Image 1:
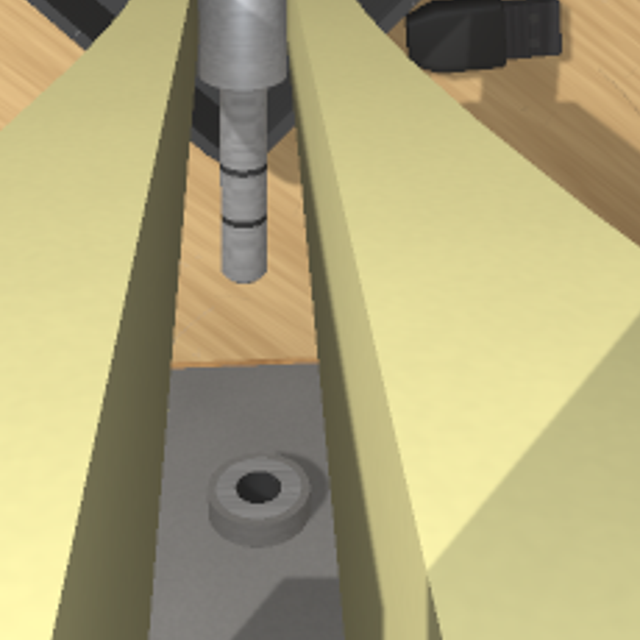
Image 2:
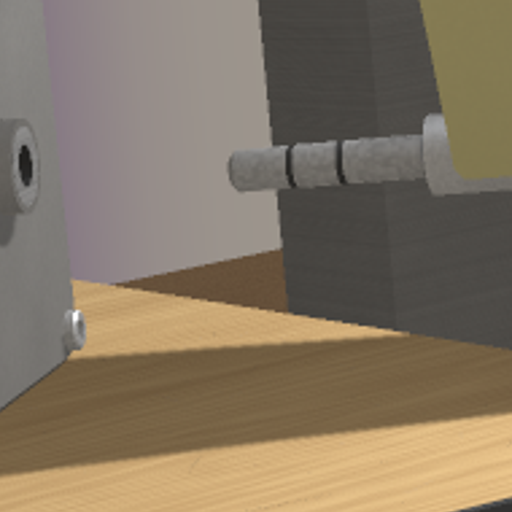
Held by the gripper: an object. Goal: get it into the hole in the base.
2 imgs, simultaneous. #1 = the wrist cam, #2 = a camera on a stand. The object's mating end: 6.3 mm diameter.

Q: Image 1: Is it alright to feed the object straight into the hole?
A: No. Shift the object 0.8 mm right and 3.0 mm closer to the camera. Then slide it straight in.
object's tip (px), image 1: [244, 275]
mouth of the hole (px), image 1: [258, 487]
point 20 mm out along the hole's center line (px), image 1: [253, 363]
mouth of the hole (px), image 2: [25, 166]
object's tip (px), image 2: [232, 171]
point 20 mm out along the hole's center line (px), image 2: [152, 157]
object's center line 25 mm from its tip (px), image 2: [397, 158]
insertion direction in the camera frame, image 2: [-0.94, 0.06, 0.34]
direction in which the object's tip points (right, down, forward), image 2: [-0.92, 0.08, 0.37]
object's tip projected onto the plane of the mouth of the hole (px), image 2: [29, 184]
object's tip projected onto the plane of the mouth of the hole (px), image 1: [252, 473]
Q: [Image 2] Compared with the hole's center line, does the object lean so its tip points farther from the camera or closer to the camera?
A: farther
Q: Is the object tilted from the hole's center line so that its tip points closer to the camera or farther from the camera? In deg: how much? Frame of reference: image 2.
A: farther, 2°
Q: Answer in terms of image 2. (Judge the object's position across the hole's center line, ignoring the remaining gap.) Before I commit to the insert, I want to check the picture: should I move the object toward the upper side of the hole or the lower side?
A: Move it toward the upper side in the picture.
